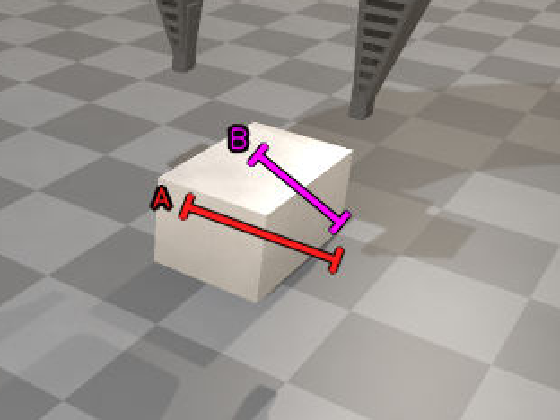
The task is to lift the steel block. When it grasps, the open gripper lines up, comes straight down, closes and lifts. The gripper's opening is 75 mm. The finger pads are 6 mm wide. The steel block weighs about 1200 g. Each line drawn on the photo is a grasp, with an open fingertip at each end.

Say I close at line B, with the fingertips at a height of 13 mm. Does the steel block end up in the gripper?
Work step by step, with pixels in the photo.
Open fingertips: (257, 154) and (340, 222)
Way in: clear.
The fingers overlap it by 27 mm from their tips.
They meet a corner or a slope.
That's too steep for friction to hold.
Answer: No.
